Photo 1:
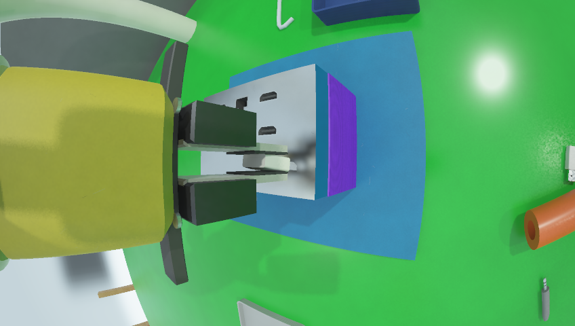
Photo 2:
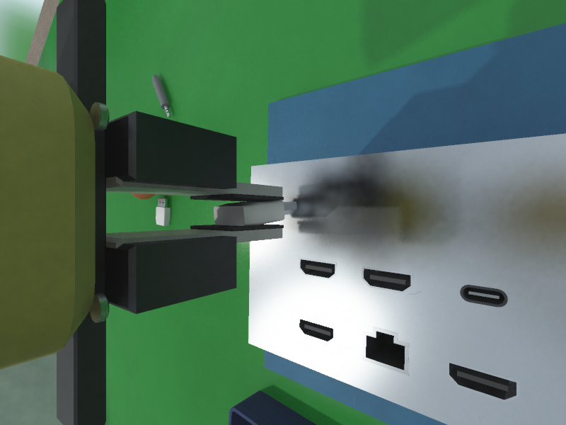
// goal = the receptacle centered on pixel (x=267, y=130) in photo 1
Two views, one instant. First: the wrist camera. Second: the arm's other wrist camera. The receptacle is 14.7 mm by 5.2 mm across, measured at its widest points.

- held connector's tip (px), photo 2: (282, 207)
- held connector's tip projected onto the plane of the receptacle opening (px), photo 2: (283, 207)
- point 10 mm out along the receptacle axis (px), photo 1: (255, 128)
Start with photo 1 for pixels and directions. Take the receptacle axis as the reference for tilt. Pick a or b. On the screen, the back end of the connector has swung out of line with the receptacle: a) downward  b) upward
b
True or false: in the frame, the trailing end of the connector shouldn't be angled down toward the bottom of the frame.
False
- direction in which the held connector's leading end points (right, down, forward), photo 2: [0.64, -0.11, 0.76]
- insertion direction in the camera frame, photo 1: [0.58, 0.00, 0.81]
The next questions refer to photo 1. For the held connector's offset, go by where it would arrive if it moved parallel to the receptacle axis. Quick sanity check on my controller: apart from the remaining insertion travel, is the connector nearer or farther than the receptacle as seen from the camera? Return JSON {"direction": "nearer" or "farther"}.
{"direction": "nearer"}
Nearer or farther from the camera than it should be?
nearer
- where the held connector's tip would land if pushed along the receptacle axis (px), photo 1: (287, 166)
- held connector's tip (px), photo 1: (286, 166)
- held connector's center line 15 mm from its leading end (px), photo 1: (270, 163)
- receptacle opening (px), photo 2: (316, 268)
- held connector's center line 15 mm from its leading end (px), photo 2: (255, 211)
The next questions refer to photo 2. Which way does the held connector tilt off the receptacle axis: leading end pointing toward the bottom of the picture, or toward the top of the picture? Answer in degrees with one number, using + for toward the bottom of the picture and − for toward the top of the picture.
-6
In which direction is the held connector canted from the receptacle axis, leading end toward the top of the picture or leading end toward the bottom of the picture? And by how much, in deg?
up, 6 degrees
